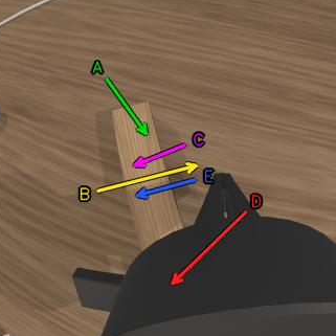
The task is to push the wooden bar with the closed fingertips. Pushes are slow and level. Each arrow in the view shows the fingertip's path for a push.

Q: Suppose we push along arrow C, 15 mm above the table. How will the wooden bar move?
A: It slides, and turns counterclockwise by about 25° (seen from above).
